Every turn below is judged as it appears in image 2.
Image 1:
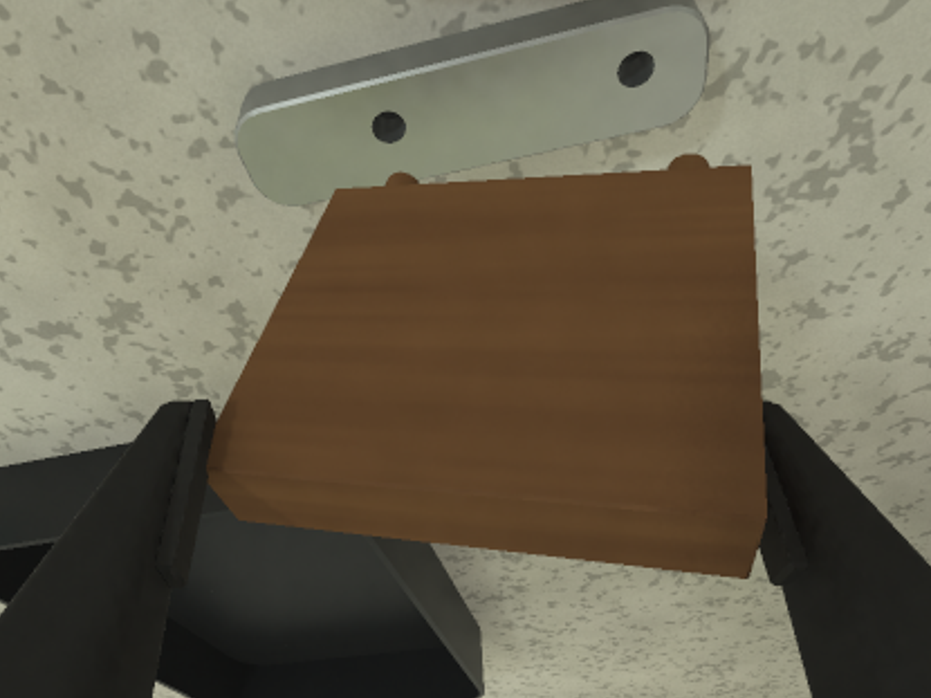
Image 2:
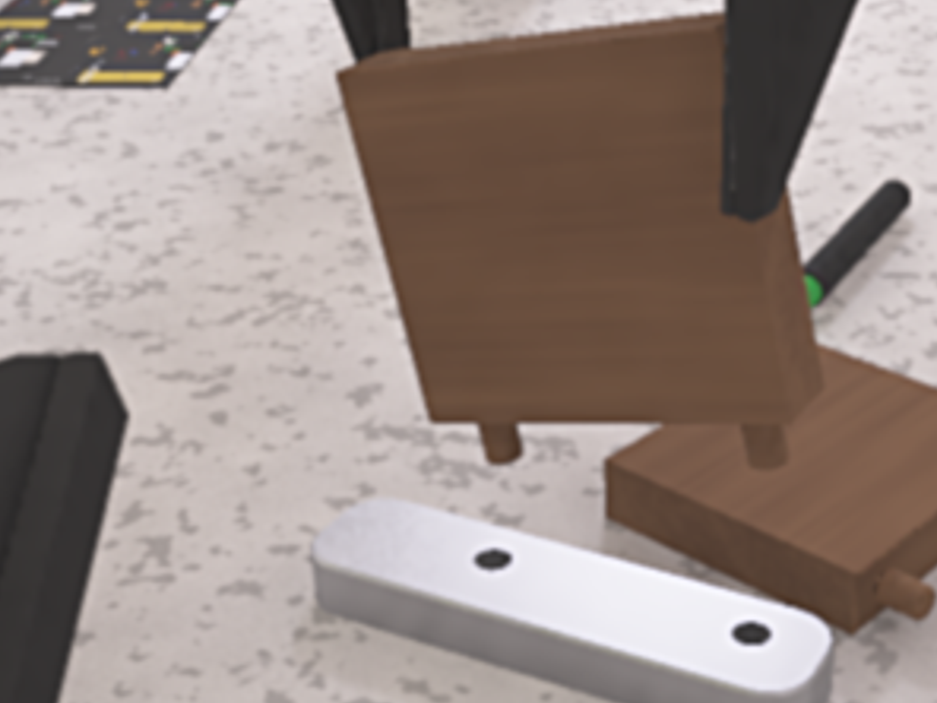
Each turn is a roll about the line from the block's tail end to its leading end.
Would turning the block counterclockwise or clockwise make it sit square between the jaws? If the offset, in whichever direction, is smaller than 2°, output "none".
Clockwise

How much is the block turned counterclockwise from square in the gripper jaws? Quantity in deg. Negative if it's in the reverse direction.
14
